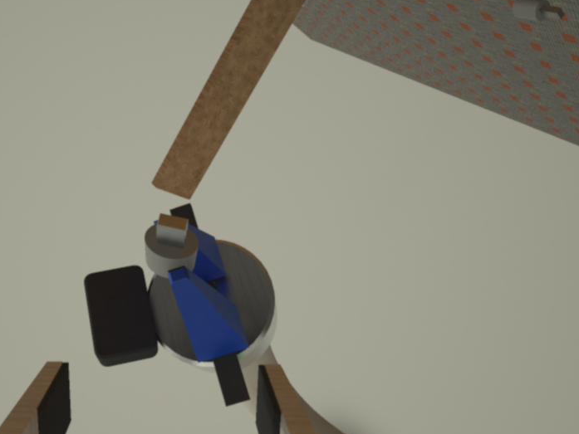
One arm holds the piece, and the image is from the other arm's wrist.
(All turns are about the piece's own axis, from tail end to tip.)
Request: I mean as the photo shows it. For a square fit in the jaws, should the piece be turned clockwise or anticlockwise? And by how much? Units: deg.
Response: anticlockwise, 28°

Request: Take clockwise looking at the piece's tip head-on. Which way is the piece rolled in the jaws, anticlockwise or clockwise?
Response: clockwise

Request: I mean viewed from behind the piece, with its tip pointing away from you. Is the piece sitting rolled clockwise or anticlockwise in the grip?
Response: anticlockwise

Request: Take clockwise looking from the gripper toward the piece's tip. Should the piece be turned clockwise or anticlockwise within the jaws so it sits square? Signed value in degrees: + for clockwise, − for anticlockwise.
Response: 28
